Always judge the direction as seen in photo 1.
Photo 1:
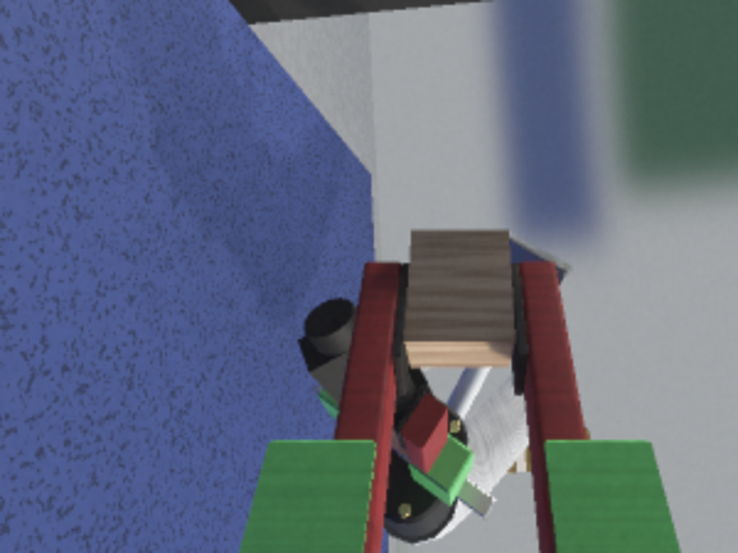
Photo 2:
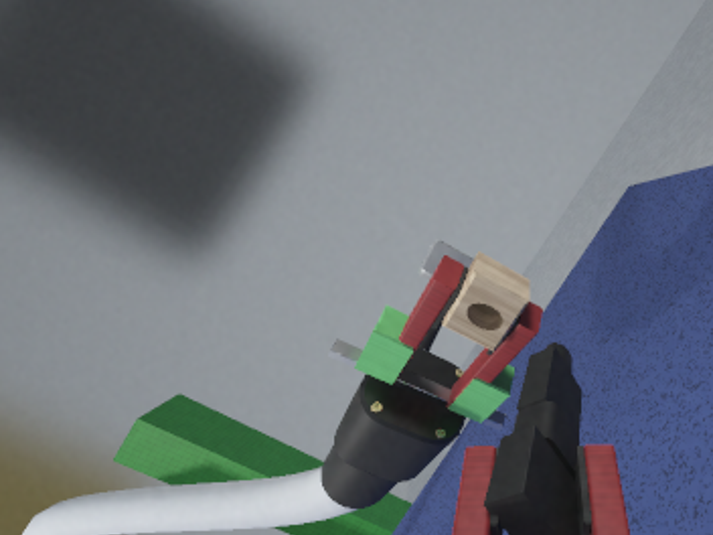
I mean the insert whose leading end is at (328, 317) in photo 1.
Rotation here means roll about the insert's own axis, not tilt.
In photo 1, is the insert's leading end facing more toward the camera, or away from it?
Toward

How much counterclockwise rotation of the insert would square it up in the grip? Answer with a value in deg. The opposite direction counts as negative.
29

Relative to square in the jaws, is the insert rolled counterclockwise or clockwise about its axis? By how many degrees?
29 degrees clockwise
